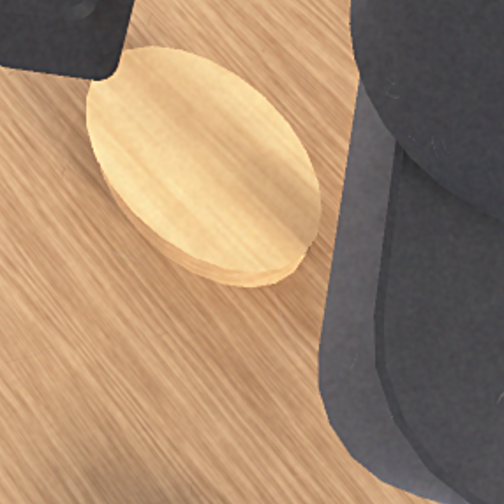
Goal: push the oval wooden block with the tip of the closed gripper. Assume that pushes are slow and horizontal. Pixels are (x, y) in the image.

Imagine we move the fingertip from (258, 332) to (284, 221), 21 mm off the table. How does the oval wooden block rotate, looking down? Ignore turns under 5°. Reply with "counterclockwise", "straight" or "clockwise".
counterclockwise
